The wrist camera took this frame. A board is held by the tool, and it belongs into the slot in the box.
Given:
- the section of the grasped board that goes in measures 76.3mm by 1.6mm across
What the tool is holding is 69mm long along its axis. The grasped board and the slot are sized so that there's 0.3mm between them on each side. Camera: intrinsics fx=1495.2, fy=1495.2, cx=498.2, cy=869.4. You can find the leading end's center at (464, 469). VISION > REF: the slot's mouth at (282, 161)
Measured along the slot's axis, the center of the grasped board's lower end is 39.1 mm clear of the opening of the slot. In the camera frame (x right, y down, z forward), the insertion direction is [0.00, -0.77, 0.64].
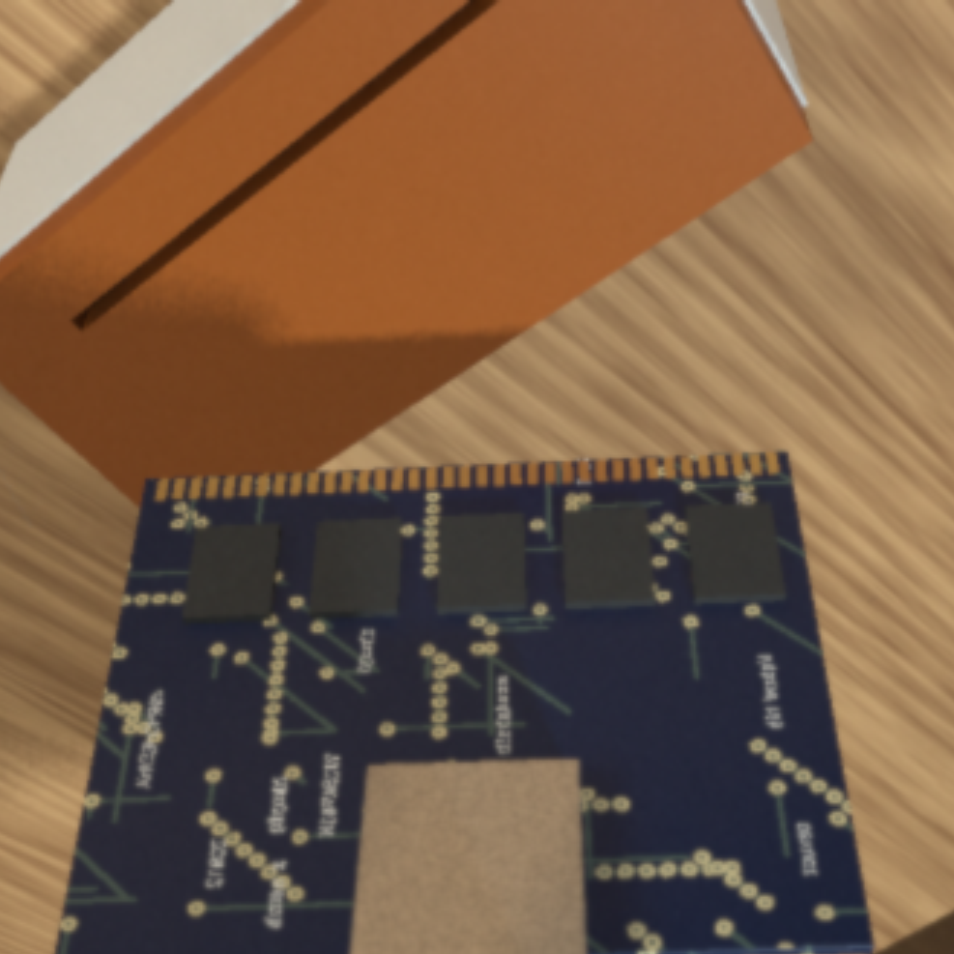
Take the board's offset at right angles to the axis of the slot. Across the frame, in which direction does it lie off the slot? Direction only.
right
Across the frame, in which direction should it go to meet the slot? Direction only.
left
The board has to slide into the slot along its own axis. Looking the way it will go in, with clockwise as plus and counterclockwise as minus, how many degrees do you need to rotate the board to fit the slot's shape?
-33°
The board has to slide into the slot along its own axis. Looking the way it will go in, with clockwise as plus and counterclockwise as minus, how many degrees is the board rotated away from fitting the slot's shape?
+33°
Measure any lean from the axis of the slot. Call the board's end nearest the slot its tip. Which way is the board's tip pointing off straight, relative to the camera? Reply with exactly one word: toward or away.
toward
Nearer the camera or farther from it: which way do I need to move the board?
Nearer the camera.
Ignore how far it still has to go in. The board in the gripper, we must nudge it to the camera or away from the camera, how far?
To the camera, 14.6 mm.
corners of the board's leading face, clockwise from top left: (159, 477), (773, 450), (772, 461), (162, 487)
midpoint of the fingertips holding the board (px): (477, 813)
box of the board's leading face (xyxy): [159, 450, 773, 487]
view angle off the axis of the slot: 26 degrees
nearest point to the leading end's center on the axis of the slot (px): (251, 329)
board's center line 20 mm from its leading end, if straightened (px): (462, 578)
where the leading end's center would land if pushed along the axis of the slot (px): (467, 296)
